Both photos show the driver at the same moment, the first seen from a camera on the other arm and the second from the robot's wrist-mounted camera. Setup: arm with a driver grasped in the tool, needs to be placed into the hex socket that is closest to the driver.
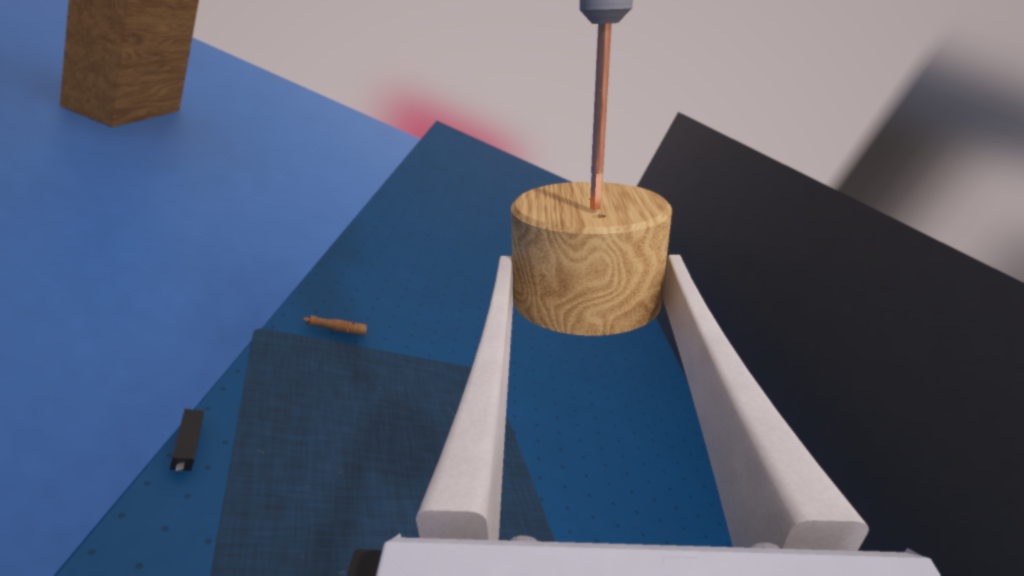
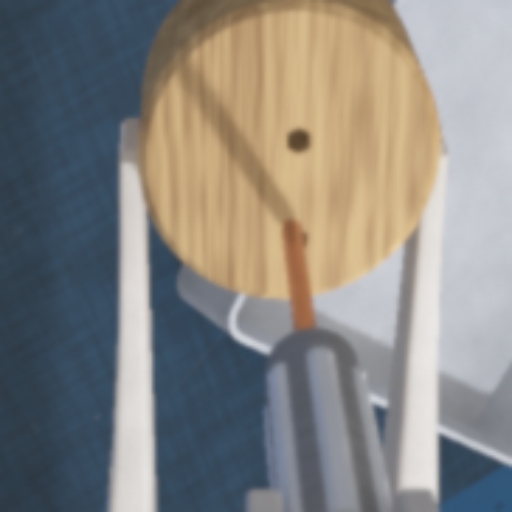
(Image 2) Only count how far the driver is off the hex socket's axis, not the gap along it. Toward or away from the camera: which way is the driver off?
Toward the camera
